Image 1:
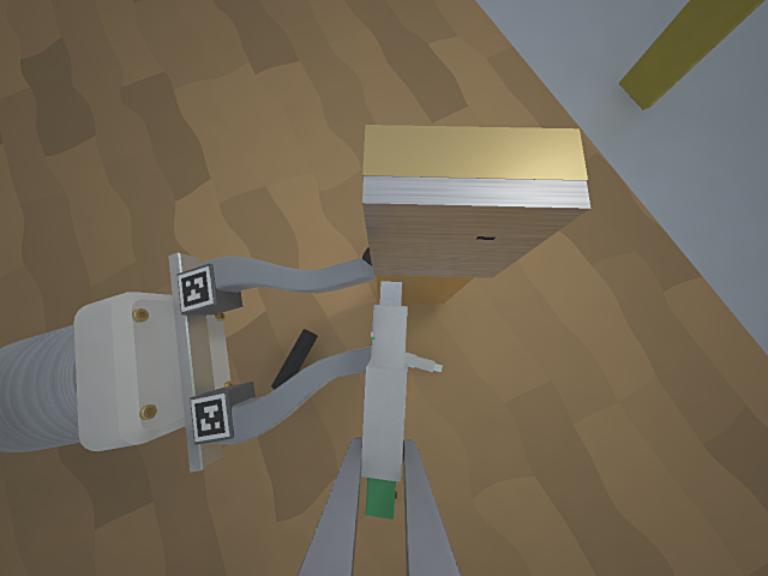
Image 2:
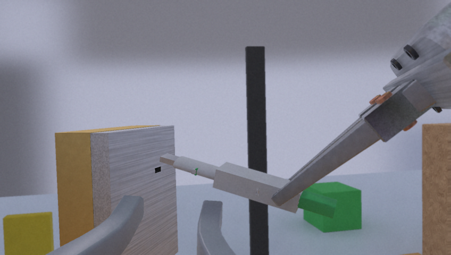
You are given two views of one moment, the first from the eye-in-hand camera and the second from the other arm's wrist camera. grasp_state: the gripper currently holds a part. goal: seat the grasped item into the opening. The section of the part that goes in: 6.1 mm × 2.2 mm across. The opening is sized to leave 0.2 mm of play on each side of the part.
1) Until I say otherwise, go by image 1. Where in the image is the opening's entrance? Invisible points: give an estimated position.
(485, 238)
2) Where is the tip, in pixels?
(391, 281)
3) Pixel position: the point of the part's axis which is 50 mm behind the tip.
(383, 449)
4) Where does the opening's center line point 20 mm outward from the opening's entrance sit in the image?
(489, 294)
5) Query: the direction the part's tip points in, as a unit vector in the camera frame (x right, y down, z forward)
[0.05, -1.00, -0.02]
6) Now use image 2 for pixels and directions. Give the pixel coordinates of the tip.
(163, 157)
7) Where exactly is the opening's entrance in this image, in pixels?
(157, 169)
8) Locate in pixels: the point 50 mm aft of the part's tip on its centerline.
(283, 193)
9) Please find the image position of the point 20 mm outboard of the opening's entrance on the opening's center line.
(195, 170)
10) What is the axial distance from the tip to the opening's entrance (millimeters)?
19.3 mm
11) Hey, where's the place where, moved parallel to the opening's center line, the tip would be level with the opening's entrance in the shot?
(121, 156)
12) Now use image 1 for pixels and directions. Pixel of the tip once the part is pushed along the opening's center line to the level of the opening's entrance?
(393, 221)
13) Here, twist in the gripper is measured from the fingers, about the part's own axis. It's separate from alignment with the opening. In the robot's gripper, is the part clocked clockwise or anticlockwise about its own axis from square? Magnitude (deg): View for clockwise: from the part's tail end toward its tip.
anticlockwise, 6 degrees
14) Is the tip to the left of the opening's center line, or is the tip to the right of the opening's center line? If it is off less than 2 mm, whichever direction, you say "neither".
left
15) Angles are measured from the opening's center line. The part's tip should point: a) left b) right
a
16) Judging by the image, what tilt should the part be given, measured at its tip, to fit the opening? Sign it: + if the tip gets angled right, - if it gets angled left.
-4°
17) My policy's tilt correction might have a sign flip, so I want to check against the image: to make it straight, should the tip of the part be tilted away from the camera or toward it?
The tip should be tilted away from the camera.
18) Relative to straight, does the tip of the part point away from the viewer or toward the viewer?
toward
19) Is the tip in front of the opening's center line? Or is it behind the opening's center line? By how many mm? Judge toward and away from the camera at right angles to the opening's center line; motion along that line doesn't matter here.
in front, 17.0 mm
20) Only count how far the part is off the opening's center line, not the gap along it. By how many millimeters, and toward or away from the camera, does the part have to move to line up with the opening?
17.0 mm away from the camera.
